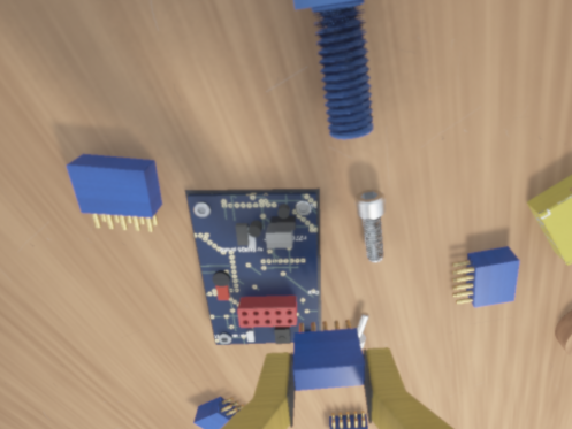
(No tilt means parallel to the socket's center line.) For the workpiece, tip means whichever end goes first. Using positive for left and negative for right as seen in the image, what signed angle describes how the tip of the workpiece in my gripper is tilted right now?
2°

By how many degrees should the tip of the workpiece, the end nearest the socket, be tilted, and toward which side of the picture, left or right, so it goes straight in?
2° to the right

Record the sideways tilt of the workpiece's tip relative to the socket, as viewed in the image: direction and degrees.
Left, 2°

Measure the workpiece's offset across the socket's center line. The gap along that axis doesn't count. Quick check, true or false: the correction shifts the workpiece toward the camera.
False

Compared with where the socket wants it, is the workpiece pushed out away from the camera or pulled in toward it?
Pulled in

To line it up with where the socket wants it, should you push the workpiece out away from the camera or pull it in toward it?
Push out

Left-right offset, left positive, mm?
-26.2 mm

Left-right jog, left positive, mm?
26.2 mm
